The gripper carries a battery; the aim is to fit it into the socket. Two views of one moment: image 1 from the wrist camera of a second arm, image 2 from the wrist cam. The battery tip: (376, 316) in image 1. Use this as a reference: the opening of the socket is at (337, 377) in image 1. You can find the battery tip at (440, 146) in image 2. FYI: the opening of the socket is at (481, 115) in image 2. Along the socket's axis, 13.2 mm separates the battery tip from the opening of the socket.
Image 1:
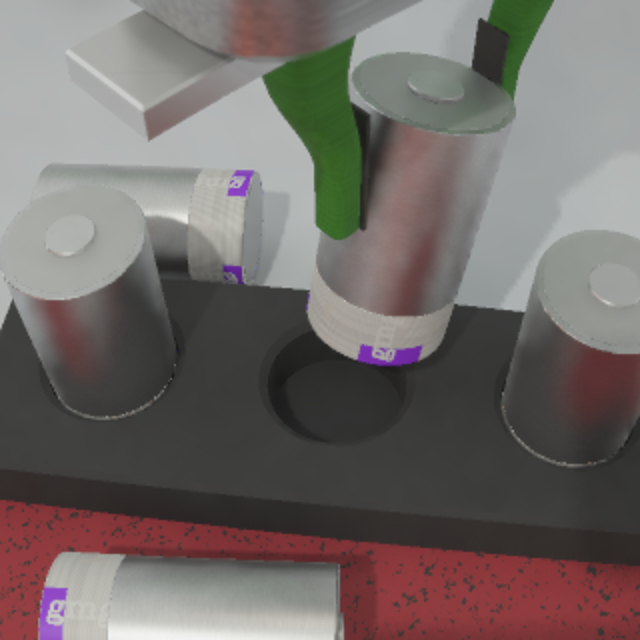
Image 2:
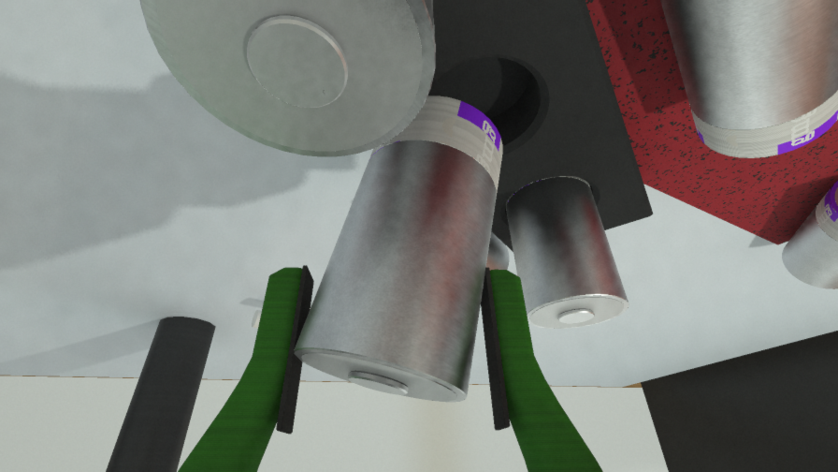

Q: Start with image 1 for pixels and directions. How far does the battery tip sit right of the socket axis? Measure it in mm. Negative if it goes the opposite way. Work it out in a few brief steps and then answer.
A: Tip at (376, 316), socket at (337, 377)
Gap along the axis ≈ 13.2 mm
Pushed straight in, it lands at (374, 348)
Its miss has a component of 36.9 px right
Scale that way ≈ 4.1 px/mm
Offset = 36.9 / 4.1 = 9.0 mm
Answer: 9.0
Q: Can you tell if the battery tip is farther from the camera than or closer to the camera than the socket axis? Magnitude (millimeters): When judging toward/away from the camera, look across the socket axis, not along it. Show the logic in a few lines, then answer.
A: Image 1: tip at (376, 316), socket at (337, 377)
Image 2: tip at (440, 146), socket at (481, 115)
Let g be the gap along the axis, d the offset away from image 1's camera, and s the offset to the right in image 1
s ≈ 9.0 mm
In image 1 it looks 14.4 mm out along the axis: 0.55 g + 0.83 d - 0.03 s = 14.4
In image 2 it looks -11.9 mm across the axis (right is positive): -0.9 d - 0.44 s = -11.9
Solving: g = 13.4 mm, d = 8.8 mm
Answer: farther, 8.8 mm
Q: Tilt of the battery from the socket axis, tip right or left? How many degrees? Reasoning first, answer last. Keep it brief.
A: Tip at (376, 316)
50 mm back along its center line: (422, 136)
If it were straight, that would be at (385, 160)
The difference has a component of 38.3 px right
At about 5.08 px/mm, that's 38.3 / 5.08 = 7.5 mm
Its tail end leans asin(7.5 / 50) = 9° that way, so its tip points left
Answer: left, 9°
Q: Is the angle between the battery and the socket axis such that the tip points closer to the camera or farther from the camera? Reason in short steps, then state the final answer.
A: Tip at (376, 316)
50 mm back along its center line: (422, 136)
If it were straight, that would be at (385, 160)
The difference has a component of 31.0 px farther from the camera
At about 3.36 px/mm, that's 31.0 / 3.36 = 9.2 mm
Its tail end leans asin(9.2 / 50) = 11° that way, so its tip points closer to the camera
Answer: closer
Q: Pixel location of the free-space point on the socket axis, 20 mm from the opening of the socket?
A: (336, 328)
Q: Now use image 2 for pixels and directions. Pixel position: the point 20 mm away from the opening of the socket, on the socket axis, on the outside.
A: (489, 167)
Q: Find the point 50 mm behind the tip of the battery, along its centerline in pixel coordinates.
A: (393, 323)
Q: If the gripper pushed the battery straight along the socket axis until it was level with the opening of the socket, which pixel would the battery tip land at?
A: (438, 113)
